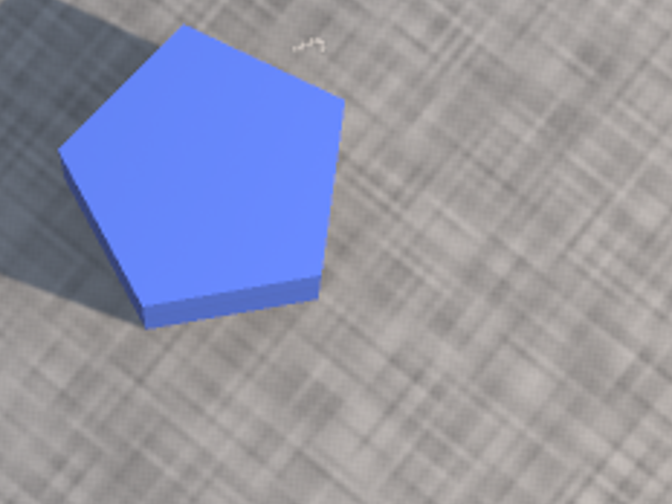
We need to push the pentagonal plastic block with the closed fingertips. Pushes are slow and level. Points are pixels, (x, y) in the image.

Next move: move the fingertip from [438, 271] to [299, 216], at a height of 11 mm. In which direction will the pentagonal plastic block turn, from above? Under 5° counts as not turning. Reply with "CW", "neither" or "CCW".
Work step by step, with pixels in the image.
In the image, it goes mostly left.
The center of mass is at [210, 185].
The push's line passes through the center of mass.
Pushing left, through the center of mass, slides it with almost no turn.
Answer: neither
